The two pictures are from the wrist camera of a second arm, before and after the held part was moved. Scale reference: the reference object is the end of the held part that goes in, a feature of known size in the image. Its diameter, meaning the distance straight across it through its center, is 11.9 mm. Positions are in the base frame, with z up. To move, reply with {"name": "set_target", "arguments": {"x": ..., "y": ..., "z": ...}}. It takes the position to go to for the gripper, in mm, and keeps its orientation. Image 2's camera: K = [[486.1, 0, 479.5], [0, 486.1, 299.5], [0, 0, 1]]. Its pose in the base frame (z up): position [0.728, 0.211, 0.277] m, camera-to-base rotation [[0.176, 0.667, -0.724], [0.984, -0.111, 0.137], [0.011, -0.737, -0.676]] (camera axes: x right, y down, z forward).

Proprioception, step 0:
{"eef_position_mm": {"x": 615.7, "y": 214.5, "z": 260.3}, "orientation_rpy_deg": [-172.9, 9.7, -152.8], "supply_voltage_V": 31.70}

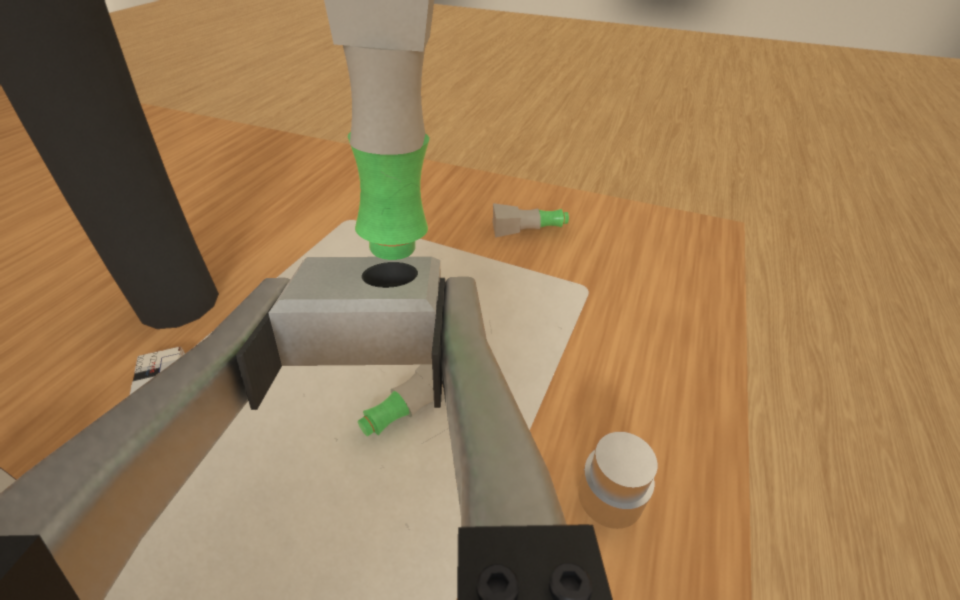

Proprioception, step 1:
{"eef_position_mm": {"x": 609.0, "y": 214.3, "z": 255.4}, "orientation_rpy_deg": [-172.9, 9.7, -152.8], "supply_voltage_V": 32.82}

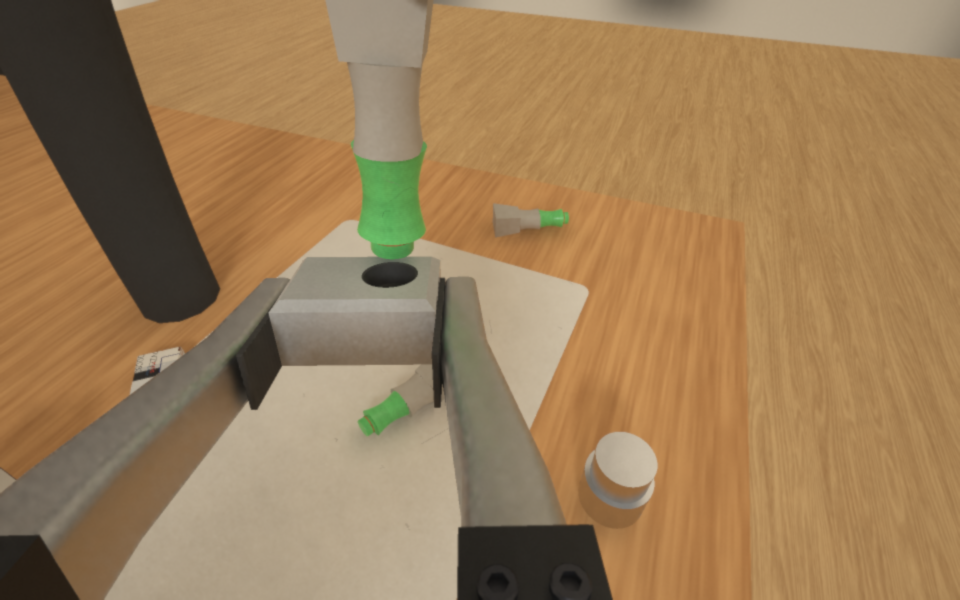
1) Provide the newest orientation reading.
[-172.9, 9.7, -152.8]
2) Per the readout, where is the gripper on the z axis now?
255.4 mm
